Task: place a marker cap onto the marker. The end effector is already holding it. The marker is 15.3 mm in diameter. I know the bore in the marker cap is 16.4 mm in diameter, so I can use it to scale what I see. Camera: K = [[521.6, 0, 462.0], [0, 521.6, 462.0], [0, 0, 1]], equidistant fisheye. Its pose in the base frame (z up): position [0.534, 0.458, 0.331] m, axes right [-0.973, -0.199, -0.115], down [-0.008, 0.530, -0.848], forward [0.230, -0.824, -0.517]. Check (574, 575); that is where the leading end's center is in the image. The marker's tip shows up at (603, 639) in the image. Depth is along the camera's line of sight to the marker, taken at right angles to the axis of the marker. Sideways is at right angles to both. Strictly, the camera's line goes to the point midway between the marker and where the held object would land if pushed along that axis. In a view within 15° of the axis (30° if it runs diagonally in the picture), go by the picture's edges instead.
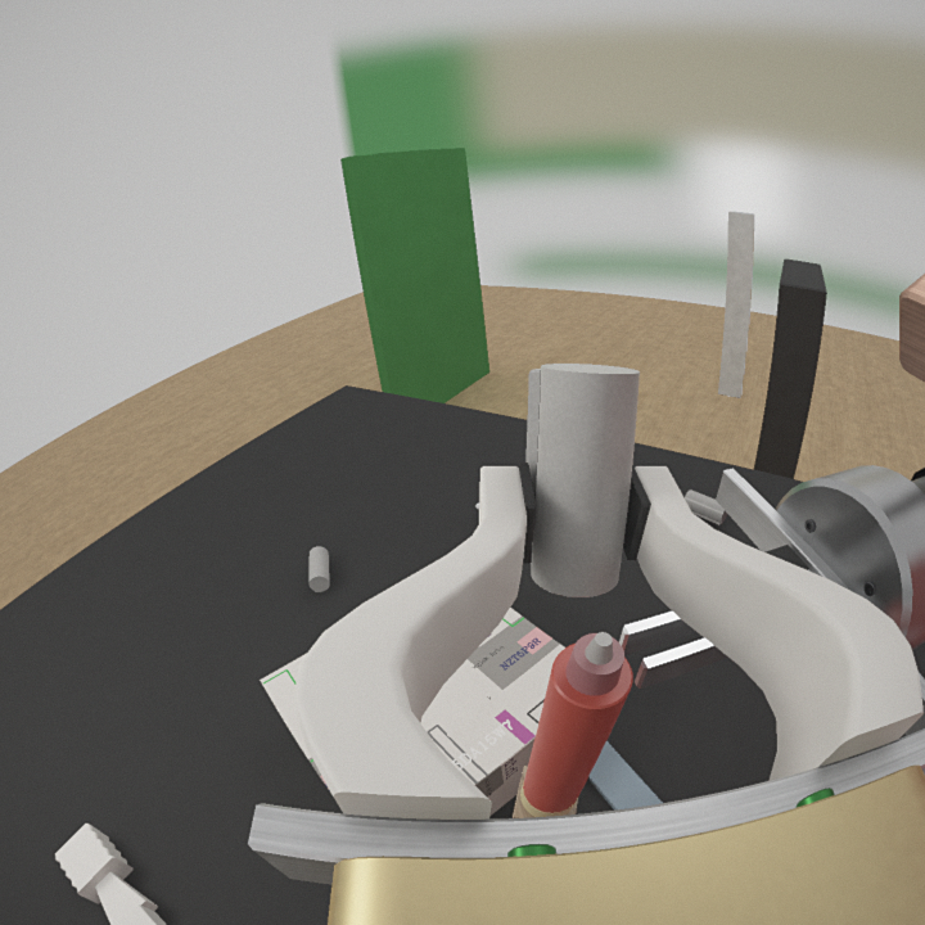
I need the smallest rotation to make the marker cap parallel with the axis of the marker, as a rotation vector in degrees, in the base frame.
[-17, -3, -2]
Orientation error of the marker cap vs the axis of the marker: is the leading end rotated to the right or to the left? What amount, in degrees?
6 deg right
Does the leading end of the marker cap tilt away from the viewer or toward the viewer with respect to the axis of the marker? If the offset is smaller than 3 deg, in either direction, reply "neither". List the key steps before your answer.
If it were straight, the marker cap would be seen about 46° from end-on
It's seen about 62° from end-on
Its tail end leans 62 - 46 = 16° away from the viewer, so its leading end points toward the viewer
Answer: toward
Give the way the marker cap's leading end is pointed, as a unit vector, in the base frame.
[0.06, 0.29, -0.96]
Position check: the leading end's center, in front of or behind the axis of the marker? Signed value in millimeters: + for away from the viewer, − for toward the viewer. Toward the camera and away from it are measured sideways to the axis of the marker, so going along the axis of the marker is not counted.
-4.3
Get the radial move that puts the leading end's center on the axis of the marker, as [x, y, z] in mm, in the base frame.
[-10.9, -2.6, -1.3]
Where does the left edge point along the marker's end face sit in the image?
(594, 637)
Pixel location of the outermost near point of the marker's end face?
(602, 646)
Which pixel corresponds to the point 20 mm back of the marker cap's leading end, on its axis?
(582, 489)
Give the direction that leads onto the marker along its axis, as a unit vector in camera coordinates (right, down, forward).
[0.00, 0.84, 0.54]
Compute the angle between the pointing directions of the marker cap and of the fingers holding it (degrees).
107
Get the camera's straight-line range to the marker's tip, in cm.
13.6 cm
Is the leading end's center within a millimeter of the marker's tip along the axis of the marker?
no
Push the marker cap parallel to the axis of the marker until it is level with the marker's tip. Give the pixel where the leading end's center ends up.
(560, 642)
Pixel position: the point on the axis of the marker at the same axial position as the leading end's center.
(623, 572)
